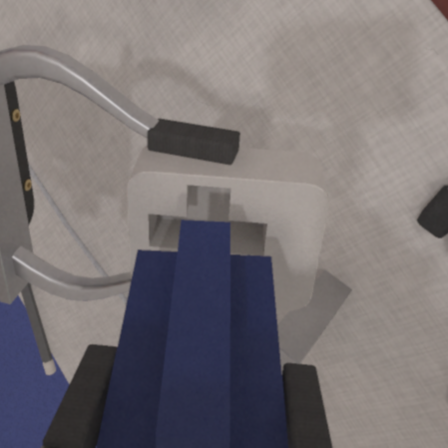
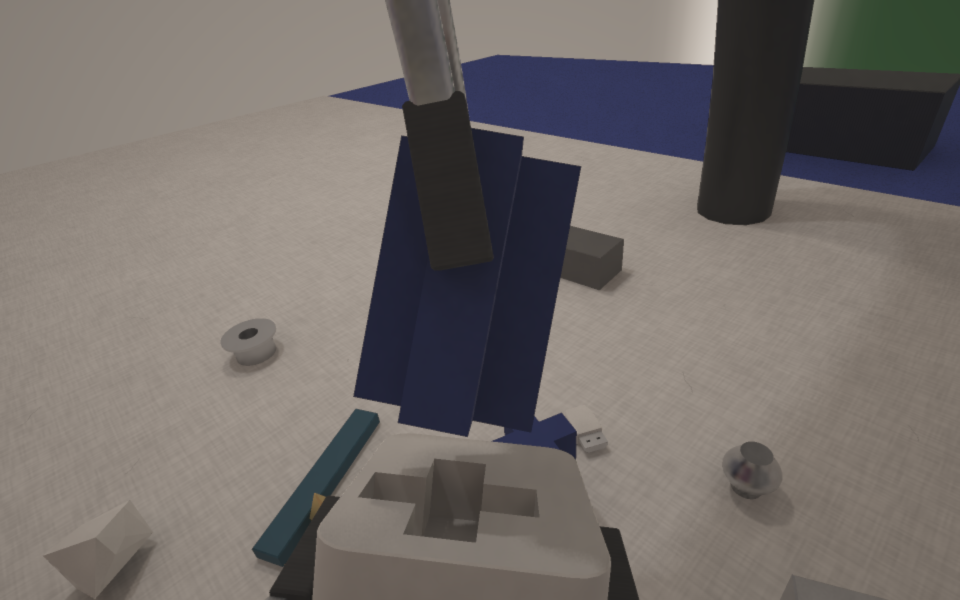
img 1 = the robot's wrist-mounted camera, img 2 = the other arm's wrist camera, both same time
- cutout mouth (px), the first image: [206, 235]
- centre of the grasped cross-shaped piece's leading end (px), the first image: [203, 268]
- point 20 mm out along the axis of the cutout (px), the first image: [200, 279]
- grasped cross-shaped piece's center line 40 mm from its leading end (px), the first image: [195, 406]
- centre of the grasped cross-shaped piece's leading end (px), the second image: [445, 407]
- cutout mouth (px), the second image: [451, 493]
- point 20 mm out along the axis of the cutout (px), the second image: [459, 404]
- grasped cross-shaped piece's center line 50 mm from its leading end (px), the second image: [486, 183]
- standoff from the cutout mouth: 18.7 mm
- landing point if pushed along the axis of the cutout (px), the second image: [438, 490]
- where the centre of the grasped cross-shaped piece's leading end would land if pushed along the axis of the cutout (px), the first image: [209, 228]
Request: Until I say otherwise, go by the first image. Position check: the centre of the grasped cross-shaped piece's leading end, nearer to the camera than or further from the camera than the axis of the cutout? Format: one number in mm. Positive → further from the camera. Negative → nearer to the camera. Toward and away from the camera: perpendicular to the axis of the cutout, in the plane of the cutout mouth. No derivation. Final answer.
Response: -3.1
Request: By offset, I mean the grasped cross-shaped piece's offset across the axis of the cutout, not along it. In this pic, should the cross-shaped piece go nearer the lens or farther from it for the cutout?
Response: Farther
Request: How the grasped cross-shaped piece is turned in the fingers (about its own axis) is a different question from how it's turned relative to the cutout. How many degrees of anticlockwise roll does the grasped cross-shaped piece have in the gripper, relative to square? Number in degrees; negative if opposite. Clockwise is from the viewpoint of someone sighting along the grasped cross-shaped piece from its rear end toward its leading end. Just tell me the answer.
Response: 0
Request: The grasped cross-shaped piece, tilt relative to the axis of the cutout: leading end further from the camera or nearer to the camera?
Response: nearer
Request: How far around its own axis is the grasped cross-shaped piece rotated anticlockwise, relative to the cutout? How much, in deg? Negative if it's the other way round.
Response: 0
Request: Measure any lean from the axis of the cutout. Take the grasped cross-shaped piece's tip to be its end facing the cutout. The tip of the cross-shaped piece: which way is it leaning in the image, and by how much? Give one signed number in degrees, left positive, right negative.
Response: 3°
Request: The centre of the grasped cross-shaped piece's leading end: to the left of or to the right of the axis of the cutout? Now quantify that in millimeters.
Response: right, 0.4 mm
